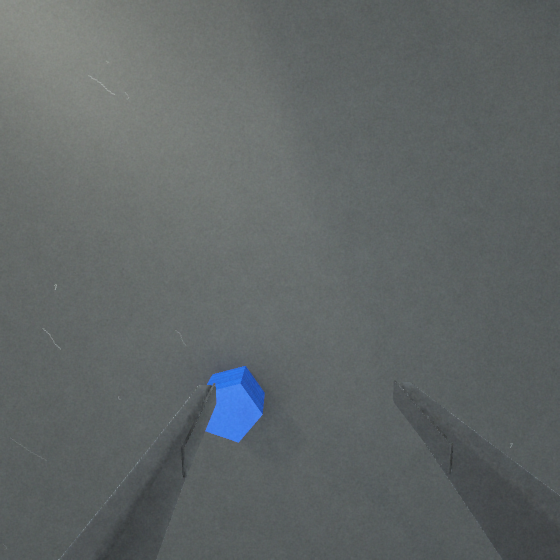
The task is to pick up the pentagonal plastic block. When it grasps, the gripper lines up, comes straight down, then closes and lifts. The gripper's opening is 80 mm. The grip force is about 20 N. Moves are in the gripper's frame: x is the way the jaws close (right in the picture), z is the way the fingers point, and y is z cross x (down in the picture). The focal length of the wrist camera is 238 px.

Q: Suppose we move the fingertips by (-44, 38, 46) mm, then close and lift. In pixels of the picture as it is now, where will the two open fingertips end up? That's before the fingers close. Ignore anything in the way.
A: (170, 406) and (290, 405)

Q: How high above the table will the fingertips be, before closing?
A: 21 mm

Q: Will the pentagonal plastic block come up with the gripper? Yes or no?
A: Yes
